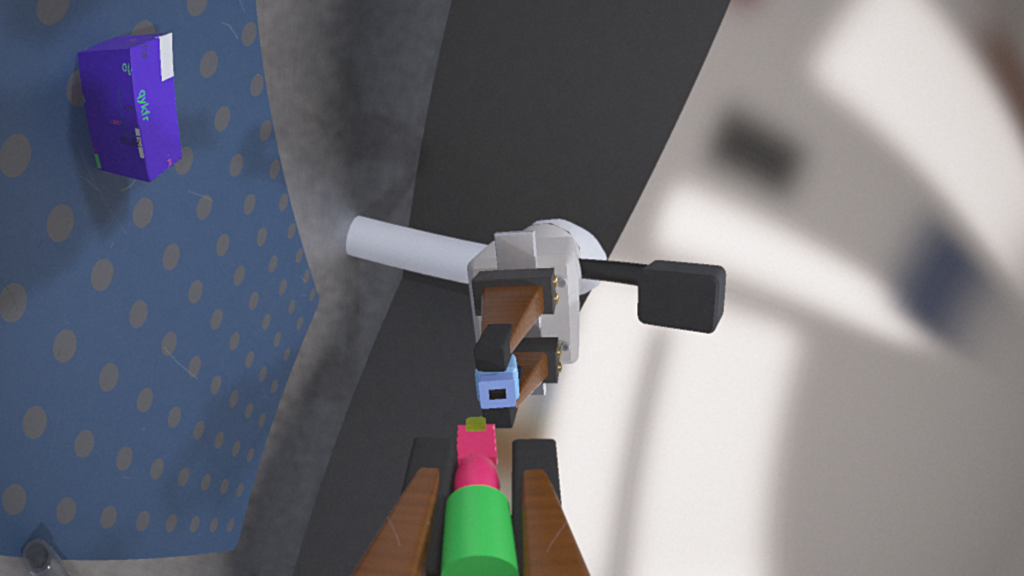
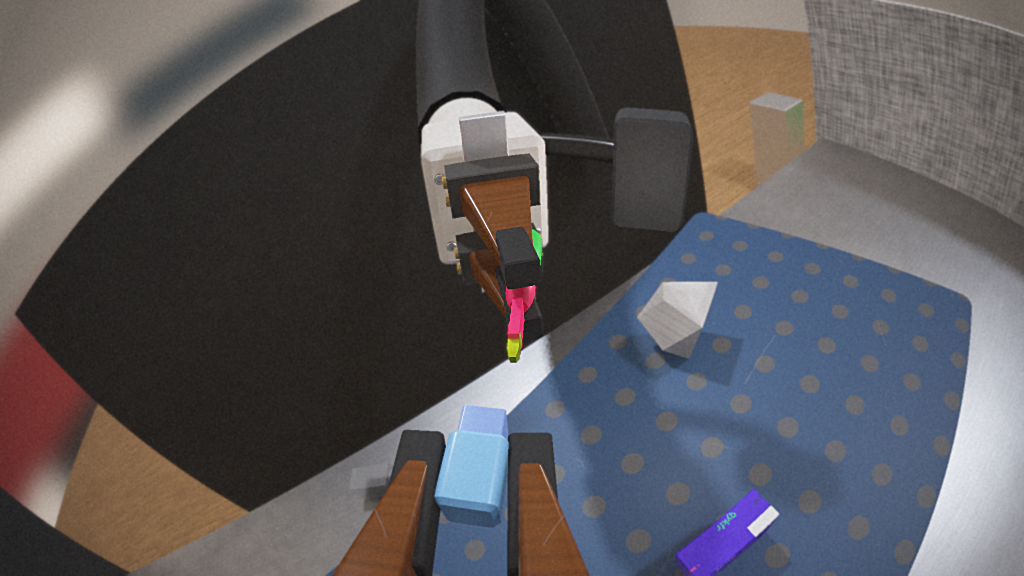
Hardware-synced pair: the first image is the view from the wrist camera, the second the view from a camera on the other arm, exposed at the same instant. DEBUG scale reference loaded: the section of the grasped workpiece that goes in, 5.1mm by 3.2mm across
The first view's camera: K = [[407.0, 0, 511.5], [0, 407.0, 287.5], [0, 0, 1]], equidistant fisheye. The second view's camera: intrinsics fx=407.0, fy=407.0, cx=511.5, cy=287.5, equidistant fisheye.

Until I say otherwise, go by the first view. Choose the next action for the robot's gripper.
Swing the grasped workpiece's rear end 3° left, pivoting on its tip. Twist it 3° counterclockwise, as seen from its rear end. Shift the grasped workpiece 6.1 mm right and 2.4 mm away from the camera. Then guide it straight in.
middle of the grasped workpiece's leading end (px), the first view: (476, 419)
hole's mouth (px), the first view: (497, 394)
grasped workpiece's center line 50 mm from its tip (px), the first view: (479, 558)
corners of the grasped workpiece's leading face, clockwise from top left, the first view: (470, 417), (481, 416), (481, 422), (471, 422)
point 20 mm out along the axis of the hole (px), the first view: (498, 422)
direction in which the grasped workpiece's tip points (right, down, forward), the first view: [-0.09, -0.19, 0.98]
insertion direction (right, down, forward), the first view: [-0.04, -0.16, 0.99]
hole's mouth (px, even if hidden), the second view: (486, 420)
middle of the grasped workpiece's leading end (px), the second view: (512, 360)
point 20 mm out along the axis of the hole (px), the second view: (498, 355)
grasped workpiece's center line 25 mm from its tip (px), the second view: (519, 297)
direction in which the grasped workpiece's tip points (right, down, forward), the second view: [-0.09, 0.68, -0.72]
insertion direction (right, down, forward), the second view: [-0.13, 0.65, -0.75]
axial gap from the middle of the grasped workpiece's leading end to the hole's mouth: 23.4 mm
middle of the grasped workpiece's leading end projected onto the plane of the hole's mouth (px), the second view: (500, 433)
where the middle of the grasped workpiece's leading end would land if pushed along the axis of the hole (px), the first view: (479, 386)

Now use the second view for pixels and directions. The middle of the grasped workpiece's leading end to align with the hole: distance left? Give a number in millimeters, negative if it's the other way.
+3.9
